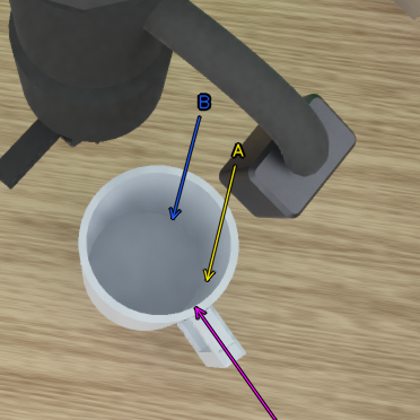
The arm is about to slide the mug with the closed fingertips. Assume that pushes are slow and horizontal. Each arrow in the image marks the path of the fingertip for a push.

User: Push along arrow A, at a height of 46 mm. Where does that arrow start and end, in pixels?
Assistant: From (235, 165) to (207, 280)

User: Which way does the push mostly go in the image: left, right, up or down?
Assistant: down

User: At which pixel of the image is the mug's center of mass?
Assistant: (156, 268)

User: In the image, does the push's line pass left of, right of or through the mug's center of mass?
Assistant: Right of it

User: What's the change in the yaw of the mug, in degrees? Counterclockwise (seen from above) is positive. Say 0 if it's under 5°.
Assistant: -32
